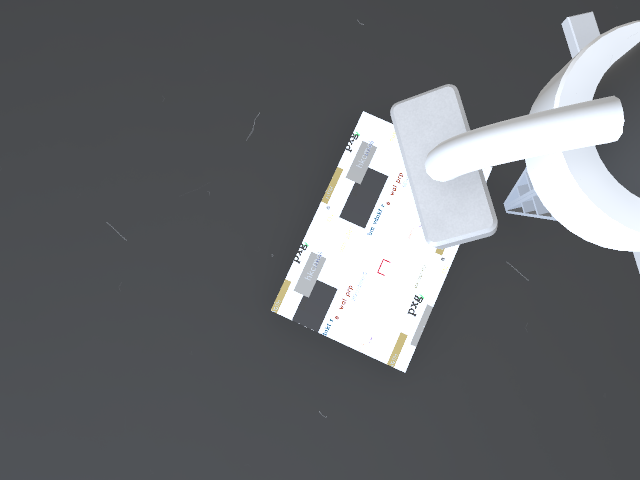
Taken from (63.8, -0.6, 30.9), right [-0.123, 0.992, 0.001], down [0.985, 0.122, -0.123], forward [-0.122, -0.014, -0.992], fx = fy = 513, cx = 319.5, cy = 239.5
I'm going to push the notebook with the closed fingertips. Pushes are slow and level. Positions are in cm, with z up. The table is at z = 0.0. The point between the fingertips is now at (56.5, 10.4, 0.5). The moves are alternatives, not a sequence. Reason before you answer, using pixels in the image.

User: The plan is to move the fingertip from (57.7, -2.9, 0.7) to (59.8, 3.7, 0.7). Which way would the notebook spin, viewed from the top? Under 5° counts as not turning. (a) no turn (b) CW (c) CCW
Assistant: Center of mass: (382, 239)
Path: (292, 197) to (398, 245)
The line of the push goes through the center of mass.
That leaves almost no lever to turn it.
Answer: a

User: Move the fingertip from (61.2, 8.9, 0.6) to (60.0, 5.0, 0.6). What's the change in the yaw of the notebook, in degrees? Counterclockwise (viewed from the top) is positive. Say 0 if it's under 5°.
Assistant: Center of mass: (382, 239)
Path: (482, 279) to (420, 251)
Looking along the push, its line passes 0.2 cm right of the center of mass.
That leaves almost no lever to turn it.
Answer: 0

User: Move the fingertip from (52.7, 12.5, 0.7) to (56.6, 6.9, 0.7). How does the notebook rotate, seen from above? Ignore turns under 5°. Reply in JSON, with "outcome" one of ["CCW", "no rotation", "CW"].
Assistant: Center of mass: (382, 239)
Path: (554, 148) to (456, 199)
The line of the push goes through the center of mass.
The fingertip meets that side 52° from head-on, so it slides along it, and the force ends up right of the center of mass.
That turns it counterclockwise.
Answer: {"outcome": "CCW"}

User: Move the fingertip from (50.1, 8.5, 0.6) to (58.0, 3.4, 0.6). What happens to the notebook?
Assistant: Center of mass: (382, 239)
Path: (492, 99) to (397, 214)
Looking along the push, its line passes 0.2 cm right of the center of mass.
That leaves almost no lever to turn it.
Answer: It slides along with almost no turn.
